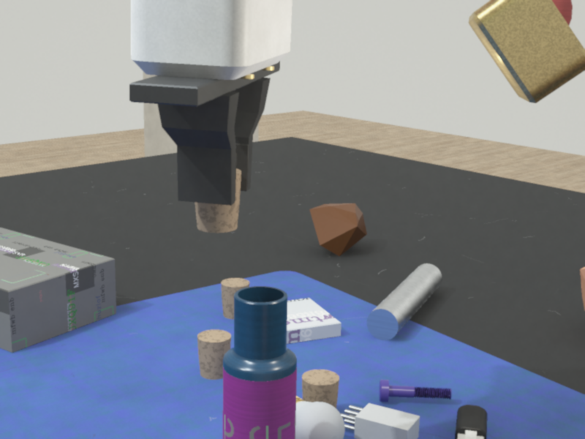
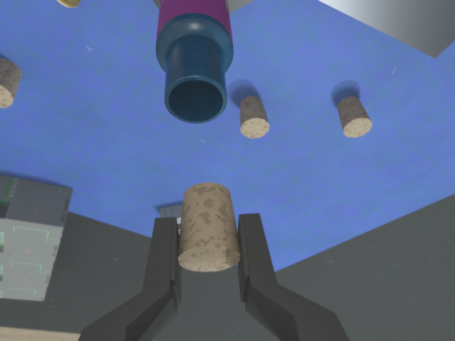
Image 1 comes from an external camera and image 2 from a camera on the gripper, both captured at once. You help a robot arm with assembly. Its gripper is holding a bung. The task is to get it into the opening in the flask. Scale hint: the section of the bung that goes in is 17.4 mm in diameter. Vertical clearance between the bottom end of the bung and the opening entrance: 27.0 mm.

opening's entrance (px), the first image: (260, 294)
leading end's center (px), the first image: (217, 227)
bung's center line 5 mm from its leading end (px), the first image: (217, 215)
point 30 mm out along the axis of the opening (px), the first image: (261, 221)
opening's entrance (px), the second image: (196, 101)
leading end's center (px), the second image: (207, 196)
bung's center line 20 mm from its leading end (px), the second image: (209, 252)
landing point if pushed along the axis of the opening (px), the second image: (204, 136)
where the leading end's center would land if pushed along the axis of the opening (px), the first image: (217, 293)
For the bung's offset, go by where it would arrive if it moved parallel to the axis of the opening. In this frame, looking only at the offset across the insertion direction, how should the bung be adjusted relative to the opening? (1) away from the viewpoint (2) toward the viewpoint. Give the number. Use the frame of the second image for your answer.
2
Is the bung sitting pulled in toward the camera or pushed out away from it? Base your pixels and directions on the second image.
Pushed out away from the camera, 17.1 mm.
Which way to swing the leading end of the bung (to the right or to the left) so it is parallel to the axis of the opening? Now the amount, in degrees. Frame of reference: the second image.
0°
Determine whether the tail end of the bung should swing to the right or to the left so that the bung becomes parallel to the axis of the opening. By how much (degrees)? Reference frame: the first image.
0°
